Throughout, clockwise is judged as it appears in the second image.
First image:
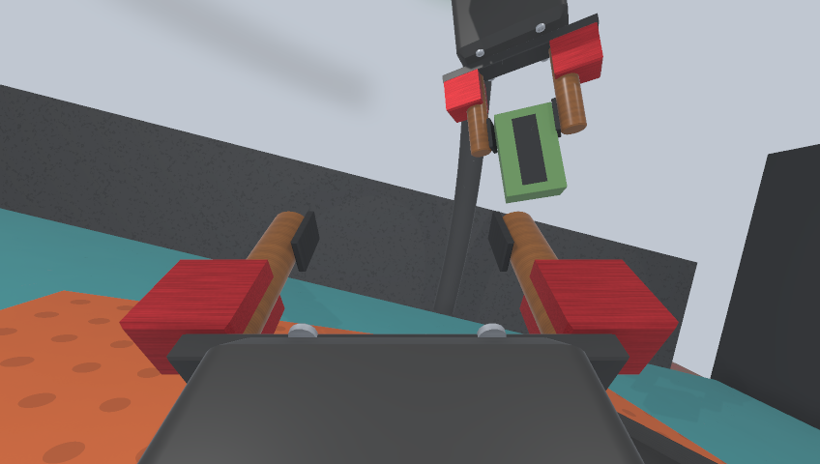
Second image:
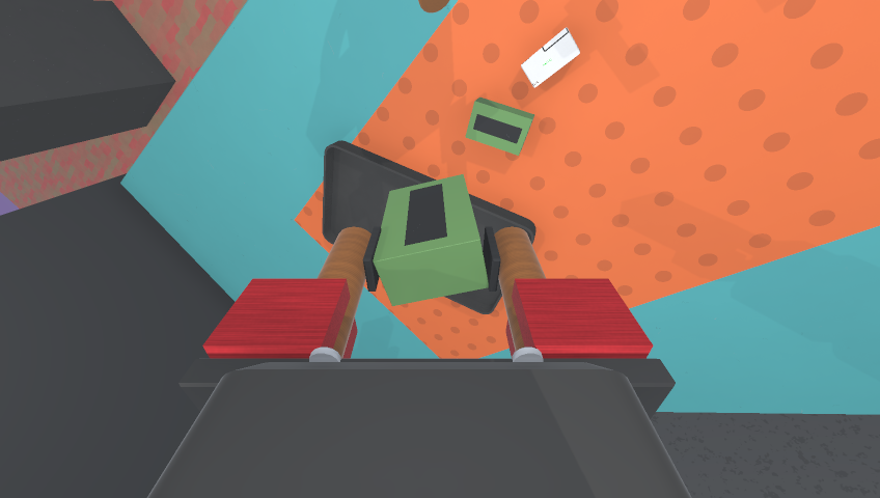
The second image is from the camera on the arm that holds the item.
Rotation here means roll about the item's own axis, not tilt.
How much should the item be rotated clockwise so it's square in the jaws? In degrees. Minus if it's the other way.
13

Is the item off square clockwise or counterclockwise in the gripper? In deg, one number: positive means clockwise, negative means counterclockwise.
-13
